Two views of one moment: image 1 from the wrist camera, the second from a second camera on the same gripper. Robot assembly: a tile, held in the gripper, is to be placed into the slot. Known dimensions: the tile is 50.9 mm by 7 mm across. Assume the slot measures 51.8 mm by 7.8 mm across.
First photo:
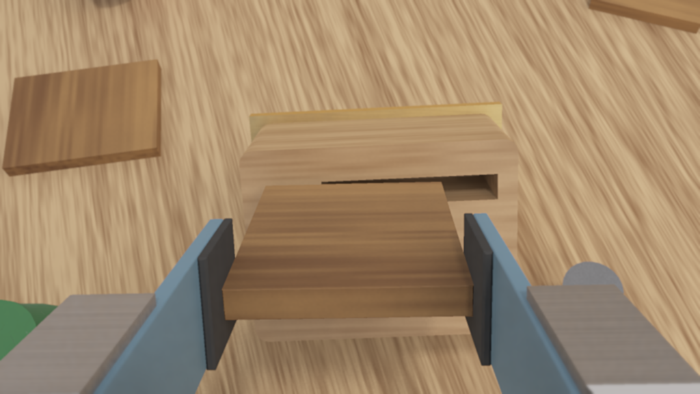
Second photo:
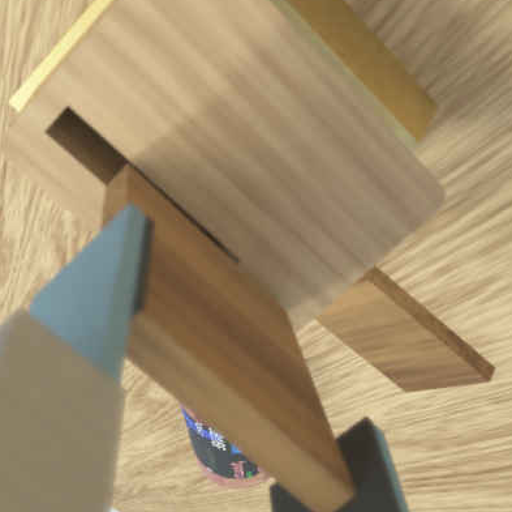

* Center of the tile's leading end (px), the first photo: [353, 194]
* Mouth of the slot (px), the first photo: [409, 190]
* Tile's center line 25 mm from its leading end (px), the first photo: [351, 226]
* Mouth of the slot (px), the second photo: [146, 198]
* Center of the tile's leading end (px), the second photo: [199, 251]
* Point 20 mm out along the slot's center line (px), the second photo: [144, 232]
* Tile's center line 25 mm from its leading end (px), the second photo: [208, 297]
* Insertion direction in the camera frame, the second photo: [-0.03, -0.45, 0.89]
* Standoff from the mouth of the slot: 3 mm
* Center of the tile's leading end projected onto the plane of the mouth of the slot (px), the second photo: [199, 246]
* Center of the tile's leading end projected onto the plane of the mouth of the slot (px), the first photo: [353, 192]
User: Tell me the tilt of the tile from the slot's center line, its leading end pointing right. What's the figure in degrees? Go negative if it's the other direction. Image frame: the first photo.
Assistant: 0
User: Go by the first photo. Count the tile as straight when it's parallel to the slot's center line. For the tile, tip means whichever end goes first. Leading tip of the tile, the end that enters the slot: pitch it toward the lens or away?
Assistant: Away
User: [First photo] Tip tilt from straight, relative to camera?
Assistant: 3° toward the camera.
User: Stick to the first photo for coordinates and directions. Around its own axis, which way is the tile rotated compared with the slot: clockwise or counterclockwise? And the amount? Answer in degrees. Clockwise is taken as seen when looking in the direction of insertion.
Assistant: 1 deg clockwise
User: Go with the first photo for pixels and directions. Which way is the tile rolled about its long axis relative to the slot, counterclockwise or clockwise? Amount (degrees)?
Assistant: 1 deg clockwise
